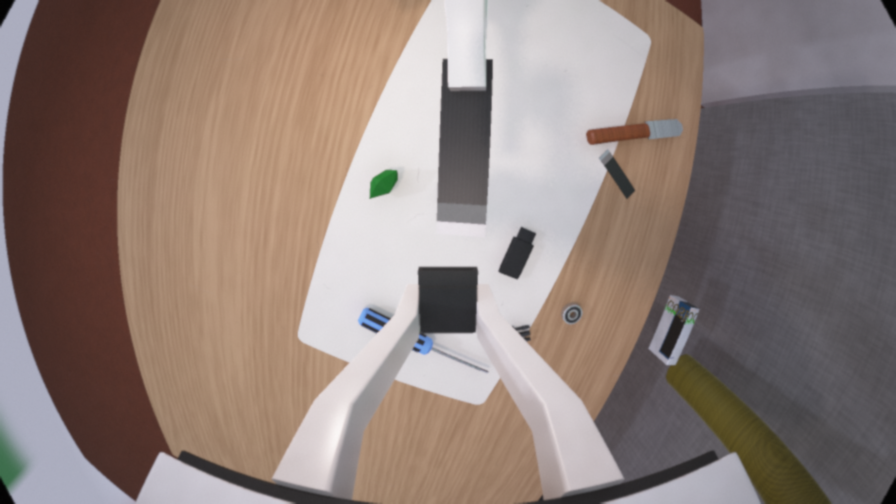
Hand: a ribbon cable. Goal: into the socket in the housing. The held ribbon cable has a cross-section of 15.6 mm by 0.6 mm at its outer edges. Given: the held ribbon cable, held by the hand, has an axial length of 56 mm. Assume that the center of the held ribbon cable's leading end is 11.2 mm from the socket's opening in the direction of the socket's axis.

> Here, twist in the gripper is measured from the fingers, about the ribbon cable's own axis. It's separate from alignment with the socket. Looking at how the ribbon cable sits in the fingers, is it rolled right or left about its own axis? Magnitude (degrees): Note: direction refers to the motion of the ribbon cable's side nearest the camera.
0 deg
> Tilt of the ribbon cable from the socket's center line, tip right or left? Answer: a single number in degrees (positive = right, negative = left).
-2
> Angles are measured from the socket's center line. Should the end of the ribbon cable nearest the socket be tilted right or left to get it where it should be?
right
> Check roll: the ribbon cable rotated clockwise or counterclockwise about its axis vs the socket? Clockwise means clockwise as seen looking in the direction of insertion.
Clockwise
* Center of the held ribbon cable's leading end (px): [460, 235]
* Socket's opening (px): [447, 268]
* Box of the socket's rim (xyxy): [422, 267, 473, 269]
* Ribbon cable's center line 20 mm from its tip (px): [463, 171]
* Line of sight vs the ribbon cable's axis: 77 deg
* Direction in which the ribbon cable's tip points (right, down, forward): [-0.04, 0.96, 0.28]
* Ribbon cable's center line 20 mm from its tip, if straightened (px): [461, 171]
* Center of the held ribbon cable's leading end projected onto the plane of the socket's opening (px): [460, 268]
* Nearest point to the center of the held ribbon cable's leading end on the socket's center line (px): [447, 235]
